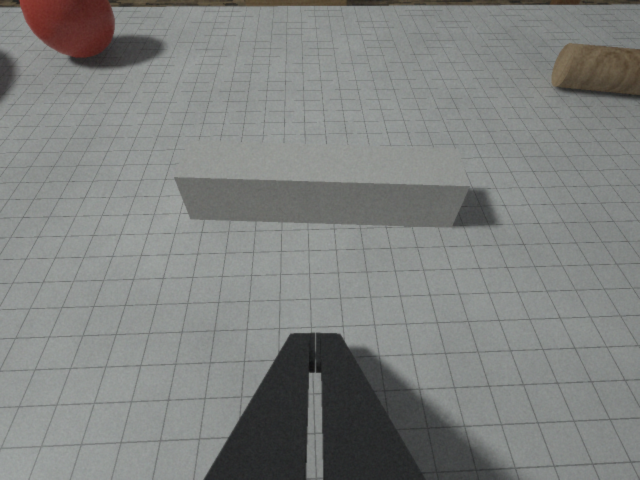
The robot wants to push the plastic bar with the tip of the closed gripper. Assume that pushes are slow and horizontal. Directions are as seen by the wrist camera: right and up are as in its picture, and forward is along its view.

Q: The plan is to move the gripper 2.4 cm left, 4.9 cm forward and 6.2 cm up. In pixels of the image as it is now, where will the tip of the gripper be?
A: (266, 178)

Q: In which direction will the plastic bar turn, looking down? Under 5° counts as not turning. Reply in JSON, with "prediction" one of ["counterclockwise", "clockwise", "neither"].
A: {"prediction": "clockwise"}

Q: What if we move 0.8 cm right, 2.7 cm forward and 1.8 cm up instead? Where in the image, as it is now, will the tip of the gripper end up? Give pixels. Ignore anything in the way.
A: (336, 275)
